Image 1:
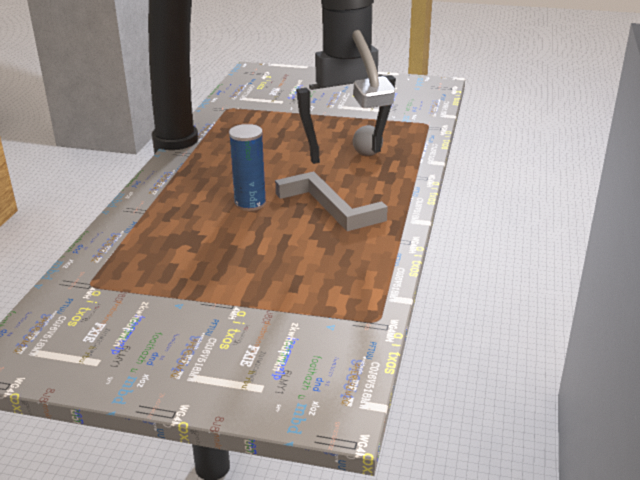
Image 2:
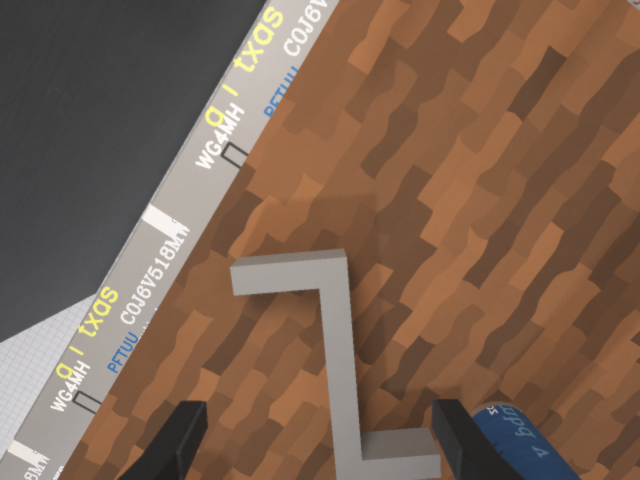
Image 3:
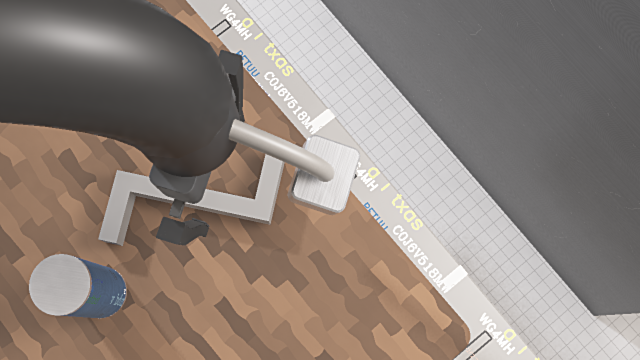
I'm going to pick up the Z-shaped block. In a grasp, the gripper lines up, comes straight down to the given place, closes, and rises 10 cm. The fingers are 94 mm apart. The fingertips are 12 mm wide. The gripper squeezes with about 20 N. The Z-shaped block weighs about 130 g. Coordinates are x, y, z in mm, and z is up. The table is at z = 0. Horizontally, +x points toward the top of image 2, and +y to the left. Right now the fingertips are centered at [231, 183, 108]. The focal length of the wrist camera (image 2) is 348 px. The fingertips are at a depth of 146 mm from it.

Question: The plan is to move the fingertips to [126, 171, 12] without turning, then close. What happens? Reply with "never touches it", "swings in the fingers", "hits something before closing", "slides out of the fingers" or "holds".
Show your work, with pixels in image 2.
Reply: Open fingertips: [272, 454] and [398, 453]
Their height above the table: 12 mm
Way in: a finger hits the Z-shaped block at [405, 462].
Answer: hits something before closing
